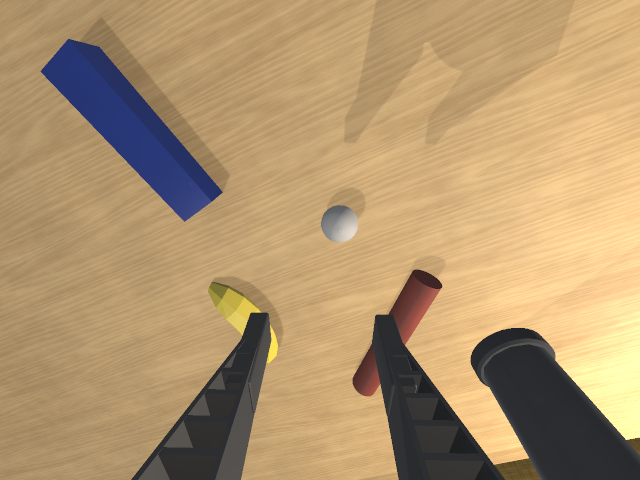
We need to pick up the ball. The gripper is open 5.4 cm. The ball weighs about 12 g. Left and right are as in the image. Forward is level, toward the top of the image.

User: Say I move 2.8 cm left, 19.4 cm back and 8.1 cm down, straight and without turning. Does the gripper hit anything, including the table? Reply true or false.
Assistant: false

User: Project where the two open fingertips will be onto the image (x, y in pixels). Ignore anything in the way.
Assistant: (272, 405) and (321, 406)

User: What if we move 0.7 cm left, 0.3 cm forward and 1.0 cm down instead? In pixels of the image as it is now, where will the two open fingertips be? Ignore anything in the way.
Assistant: (261, 309) and (358, 311)

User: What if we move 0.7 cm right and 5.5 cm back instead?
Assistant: (289, 395) and (377, 396)

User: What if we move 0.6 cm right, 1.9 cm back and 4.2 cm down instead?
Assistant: (291, 303) and (370, 304)

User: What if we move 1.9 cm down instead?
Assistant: (276, 303) and (368, 304)

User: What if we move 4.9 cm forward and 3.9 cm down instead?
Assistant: (275, 212) and (369, 213)

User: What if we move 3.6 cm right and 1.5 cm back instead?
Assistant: (337, 348) and (436, 350)

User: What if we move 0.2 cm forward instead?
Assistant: (270, 324) and (373, 325)

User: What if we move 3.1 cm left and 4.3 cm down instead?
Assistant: (235, 279) and (316, 280)
